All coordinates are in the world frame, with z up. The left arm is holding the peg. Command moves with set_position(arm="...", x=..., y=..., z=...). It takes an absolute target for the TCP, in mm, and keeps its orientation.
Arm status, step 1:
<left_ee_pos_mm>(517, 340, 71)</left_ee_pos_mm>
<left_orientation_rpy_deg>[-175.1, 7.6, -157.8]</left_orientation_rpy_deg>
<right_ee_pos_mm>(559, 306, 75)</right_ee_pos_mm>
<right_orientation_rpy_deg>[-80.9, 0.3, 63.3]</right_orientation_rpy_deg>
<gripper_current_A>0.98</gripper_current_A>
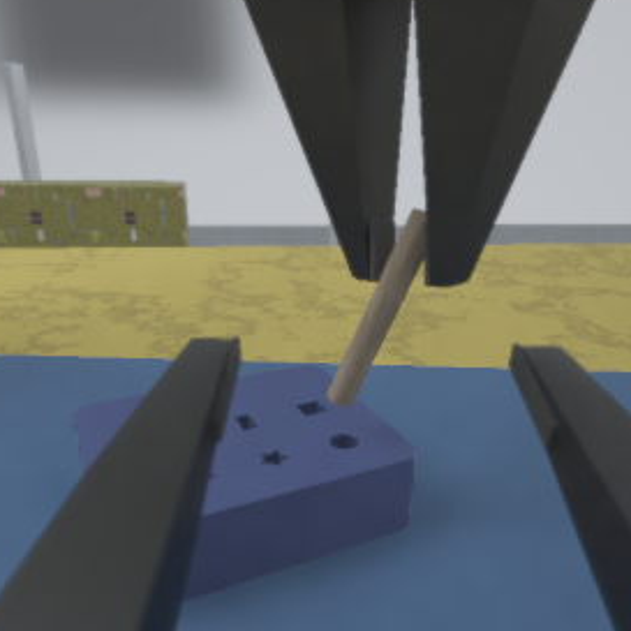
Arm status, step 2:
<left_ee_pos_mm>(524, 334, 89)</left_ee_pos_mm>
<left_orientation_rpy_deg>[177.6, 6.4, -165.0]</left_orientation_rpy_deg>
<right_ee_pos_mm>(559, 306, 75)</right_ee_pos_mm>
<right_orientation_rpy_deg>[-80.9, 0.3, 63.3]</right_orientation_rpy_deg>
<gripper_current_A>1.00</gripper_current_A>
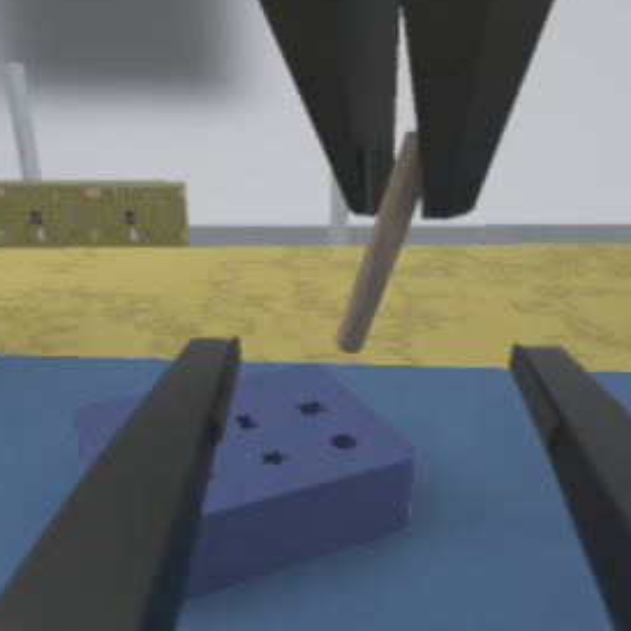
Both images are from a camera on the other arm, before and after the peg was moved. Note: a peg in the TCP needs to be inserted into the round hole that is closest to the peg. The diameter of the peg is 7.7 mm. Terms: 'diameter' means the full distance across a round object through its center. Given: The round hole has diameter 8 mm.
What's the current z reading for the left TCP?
89 mm
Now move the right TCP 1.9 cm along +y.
set_position(arm="right", x=559, y=325, z=75)
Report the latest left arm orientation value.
[177.6, 6.4, -165.0]
